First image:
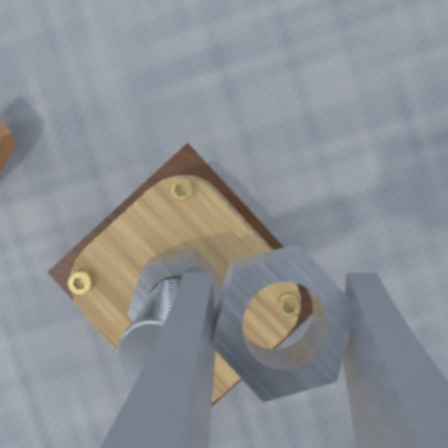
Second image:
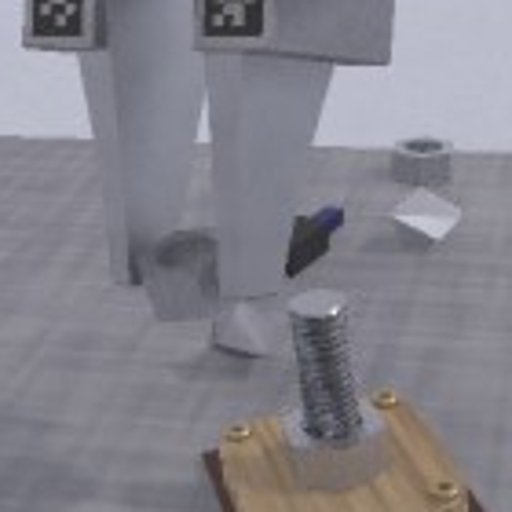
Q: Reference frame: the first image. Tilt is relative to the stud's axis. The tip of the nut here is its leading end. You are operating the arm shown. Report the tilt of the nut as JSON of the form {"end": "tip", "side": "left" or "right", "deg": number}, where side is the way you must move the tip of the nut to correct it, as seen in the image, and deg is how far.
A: {"end": "tip", "side": "right", "deg": 4}

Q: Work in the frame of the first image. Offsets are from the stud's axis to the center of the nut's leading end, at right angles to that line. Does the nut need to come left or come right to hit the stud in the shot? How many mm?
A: Left, 18.8 mm

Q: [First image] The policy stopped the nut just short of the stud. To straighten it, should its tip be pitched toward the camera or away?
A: Its tip should be pitched toward the camera.

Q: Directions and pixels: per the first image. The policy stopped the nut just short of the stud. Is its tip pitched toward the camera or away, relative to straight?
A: Its tip is pitched away from the camera.

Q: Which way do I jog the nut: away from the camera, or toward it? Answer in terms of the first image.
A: away
